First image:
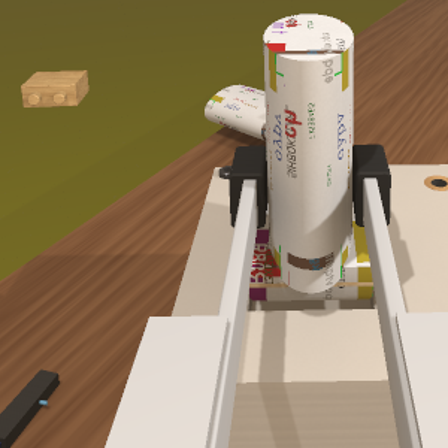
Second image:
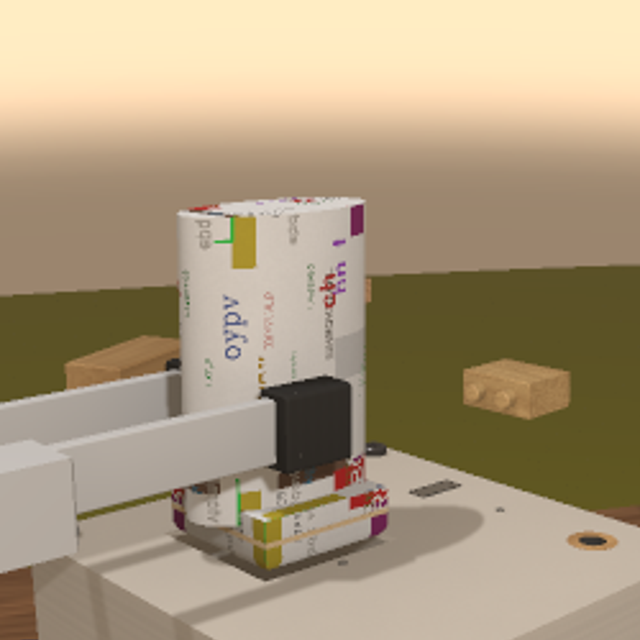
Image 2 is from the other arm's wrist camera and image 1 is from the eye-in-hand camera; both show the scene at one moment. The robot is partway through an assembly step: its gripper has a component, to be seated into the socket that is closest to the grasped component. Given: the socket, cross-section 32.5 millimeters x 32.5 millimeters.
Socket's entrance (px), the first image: (310, 267)
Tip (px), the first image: (310, 263)
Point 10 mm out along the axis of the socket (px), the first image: (310, 235)
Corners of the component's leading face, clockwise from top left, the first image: (261, 233), (359, 232), (369, 299), (253, 301)
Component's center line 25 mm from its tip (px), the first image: (310, 183)
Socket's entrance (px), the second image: (279, 536)
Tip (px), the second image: (279, 531)
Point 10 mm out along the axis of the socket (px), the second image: (278, 490)
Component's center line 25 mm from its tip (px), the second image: (277, 414)
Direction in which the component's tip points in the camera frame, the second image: [0.00, 0.97, 0.25]
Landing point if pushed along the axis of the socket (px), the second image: (279, 536)
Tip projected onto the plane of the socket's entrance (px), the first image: (310, 267)
